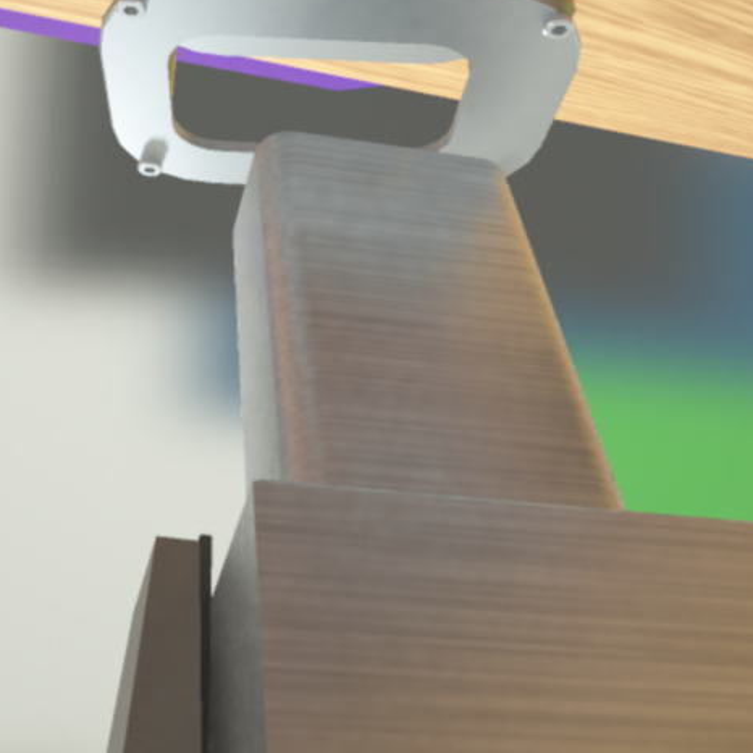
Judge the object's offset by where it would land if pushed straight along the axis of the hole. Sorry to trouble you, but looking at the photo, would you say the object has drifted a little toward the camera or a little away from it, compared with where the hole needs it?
away

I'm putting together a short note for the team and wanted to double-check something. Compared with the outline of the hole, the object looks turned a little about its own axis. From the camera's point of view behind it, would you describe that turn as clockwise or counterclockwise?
Clockwise

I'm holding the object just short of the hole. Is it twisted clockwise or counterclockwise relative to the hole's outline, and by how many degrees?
Clockwise, 11 degrees.

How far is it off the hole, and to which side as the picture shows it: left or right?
7.7 mm to the right

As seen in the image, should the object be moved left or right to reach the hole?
Left

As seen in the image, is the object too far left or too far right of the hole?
Too far right

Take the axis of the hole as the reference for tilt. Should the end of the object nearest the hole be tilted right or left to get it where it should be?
right

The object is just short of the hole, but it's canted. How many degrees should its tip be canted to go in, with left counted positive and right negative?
-6°

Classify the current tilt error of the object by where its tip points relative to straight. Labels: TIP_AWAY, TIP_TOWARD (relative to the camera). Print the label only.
TIP_AWAY
